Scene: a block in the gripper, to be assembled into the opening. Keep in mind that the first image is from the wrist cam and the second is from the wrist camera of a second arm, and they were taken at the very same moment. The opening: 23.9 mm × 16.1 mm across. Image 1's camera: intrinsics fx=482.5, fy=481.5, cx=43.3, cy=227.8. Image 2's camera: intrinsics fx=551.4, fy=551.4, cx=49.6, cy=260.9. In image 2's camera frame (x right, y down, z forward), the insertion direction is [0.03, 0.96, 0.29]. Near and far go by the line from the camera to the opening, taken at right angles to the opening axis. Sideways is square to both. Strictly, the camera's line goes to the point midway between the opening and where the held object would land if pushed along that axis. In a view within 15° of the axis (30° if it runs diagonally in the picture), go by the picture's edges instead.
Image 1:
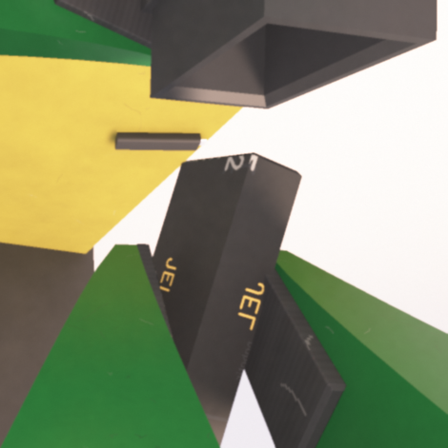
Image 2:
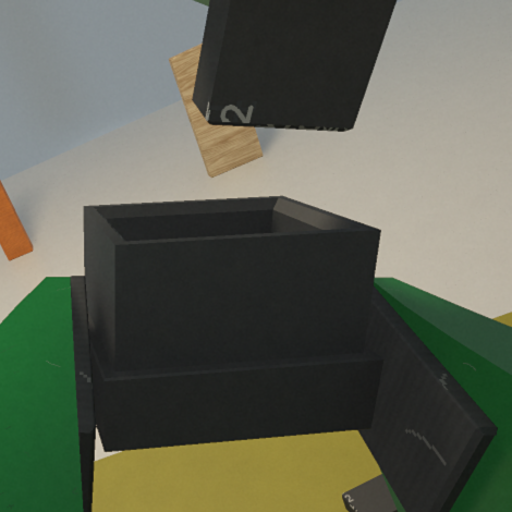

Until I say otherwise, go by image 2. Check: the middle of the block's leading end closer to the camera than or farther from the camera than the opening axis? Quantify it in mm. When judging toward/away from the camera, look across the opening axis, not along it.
Farther, 2.2 mm

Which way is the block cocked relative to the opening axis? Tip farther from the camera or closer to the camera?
Farther

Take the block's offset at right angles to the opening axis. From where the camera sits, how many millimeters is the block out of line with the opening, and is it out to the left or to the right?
5.5 mm, to the right

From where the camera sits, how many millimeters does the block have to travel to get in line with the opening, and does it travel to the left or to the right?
5.5 mm, to the left

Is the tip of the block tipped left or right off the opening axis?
Left

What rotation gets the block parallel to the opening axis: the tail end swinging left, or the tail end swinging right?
Left

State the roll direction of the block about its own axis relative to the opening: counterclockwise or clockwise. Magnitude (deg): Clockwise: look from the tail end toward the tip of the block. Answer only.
Clockwise, 7°

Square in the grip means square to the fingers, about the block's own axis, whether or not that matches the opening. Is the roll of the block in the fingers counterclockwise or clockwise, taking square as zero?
Clockwise
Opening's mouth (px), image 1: x=266, y=74
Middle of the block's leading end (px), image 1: x=237, y=165
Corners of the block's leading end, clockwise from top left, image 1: x=187, y=160, x=254, y=152, x=296, y=170, x=224, y=175
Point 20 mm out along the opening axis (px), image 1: x=263, y=220
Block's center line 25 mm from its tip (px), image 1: x=187, y=327
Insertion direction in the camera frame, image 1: [0.04, -1.00, 0.03]
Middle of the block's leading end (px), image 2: x=266, y=118
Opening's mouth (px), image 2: x=212, y=216
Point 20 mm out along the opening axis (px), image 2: x=222, y=43
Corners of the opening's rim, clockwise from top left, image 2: x=105, y=208, x=273, y=199, x=343, y=225, x=133, y=237
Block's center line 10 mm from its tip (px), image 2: x=289, y=27
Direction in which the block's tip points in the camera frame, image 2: [-0.05, 0.85, 0.52]
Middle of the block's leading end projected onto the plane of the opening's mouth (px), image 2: x=259, y=214
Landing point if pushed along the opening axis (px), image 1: x=239, y=87
